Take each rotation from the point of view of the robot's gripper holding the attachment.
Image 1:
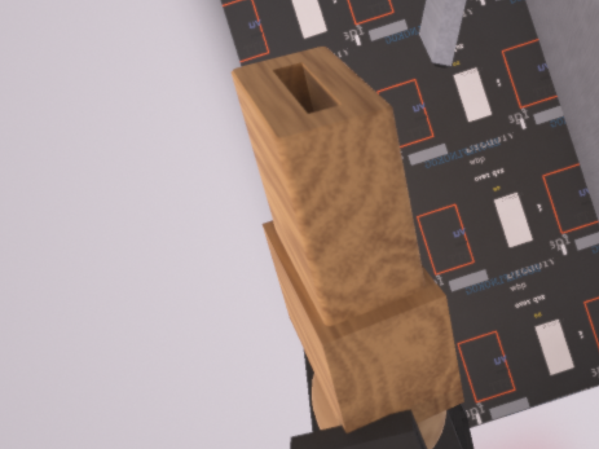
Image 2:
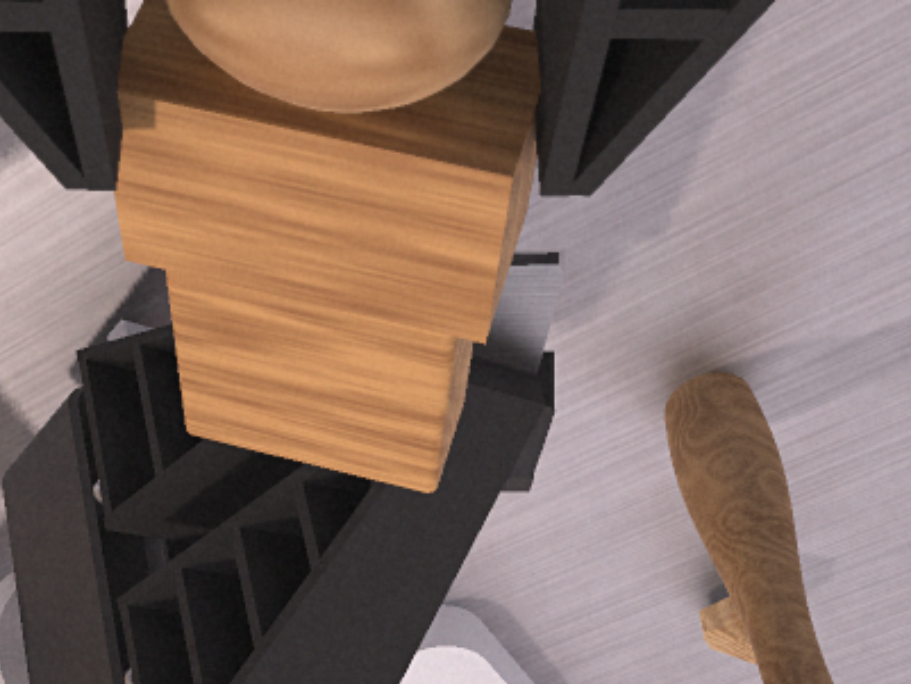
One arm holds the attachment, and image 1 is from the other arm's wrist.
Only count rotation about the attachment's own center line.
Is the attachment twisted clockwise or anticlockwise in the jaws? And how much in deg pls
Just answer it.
16 degrees clockwise
